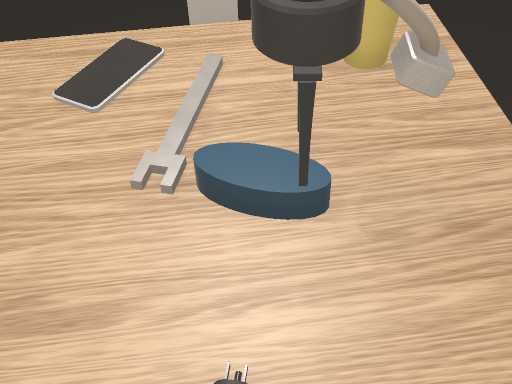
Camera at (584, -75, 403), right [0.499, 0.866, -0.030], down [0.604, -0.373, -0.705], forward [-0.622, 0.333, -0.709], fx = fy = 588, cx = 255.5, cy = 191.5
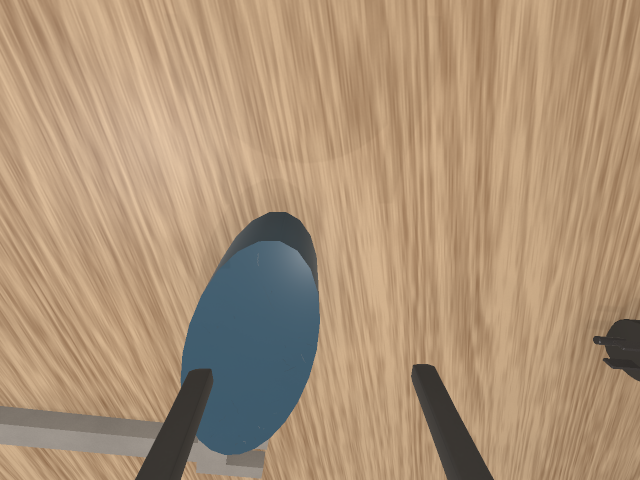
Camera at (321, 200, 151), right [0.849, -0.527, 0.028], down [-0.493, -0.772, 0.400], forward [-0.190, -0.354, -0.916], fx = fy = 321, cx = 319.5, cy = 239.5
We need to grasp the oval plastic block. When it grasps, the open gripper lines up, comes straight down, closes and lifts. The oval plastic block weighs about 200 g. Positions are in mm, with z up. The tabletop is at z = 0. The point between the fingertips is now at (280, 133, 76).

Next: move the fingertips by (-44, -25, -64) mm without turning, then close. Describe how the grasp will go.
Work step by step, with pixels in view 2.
Open fingertips: (212, 344) and (326, 342)
Their height above the table: 12 mm
Way in: a finger hits the oval plastic block at (188, 374).
Answer: A finger hits the oval plastic block on the way in.
